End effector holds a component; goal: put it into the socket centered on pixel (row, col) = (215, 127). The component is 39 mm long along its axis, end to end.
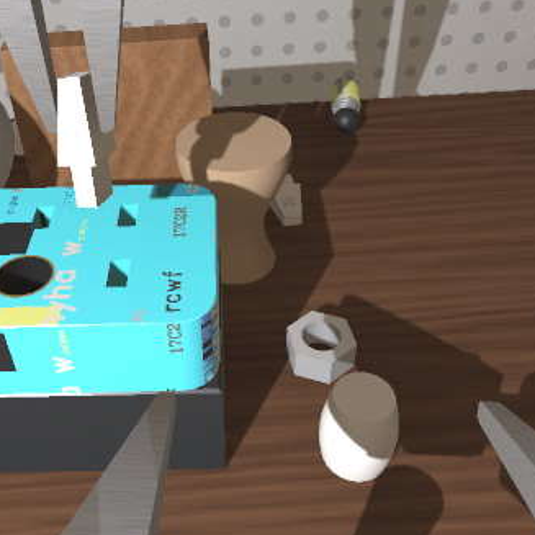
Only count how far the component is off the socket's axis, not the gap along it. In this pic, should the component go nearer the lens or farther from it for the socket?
Farther

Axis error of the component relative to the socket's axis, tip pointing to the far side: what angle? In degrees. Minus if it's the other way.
-16

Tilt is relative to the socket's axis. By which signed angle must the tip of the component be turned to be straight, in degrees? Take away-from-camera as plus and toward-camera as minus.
+16°

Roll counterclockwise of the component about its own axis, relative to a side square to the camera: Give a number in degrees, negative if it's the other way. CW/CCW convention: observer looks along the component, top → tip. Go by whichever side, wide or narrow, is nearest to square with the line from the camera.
-26

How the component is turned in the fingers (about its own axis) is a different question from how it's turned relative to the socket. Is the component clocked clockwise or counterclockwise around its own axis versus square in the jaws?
clockwise

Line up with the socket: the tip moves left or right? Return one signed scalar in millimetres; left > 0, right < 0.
-9.6

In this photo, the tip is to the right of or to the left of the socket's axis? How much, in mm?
9.6 mm left

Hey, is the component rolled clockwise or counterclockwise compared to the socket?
clockwise
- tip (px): (96, 200)
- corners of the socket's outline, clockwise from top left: (120, 204), (138, 203), (135, 226), (116, 226)
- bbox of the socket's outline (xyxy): [116, 203, 138, 226]
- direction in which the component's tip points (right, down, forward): [0.09, 0.91, 0.40]
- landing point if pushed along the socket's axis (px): (106, 256)
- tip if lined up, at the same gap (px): (119, 160)
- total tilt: 16 deg
